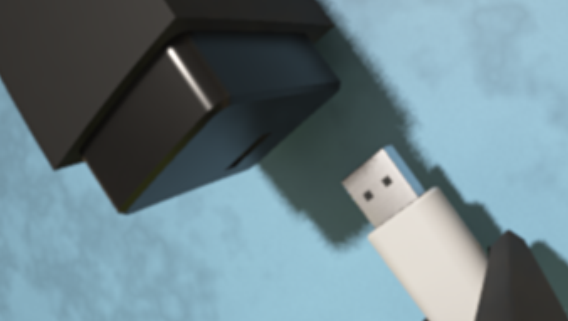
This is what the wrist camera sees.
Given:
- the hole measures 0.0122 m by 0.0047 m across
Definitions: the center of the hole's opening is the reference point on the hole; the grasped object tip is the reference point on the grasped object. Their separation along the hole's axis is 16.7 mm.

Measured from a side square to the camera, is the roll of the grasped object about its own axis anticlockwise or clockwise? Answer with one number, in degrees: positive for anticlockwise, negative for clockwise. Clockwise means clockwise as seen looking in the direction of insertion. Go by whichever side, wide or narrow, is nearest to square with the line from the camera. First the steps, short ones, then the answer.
Across its tip, its midline runs from (345, 179) to (386, 145)
Square to the camera, that would run from (341, 180) to (389, 145)
So it's rolled about 28° anticlockwise
Answer: 28
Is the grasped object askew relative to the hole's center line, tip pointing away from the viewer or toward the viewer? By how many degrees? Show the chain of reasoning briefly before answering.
If it were straight, the grasped object would be seen about 85° from end-on
It's seen about 85° from end-on
Its rear end leans 85 - 85 = 0°
Answer: 0°
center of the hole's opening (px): (248, 151)
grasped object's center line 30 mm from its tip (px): (453, 283)
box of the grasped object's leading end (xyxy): [340, 143, 391, 182]
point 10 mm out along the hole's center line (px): (275, 190)
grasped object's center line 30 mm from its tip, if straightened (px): (453, 283)
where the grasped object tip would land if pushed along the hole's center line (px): (317, 97)
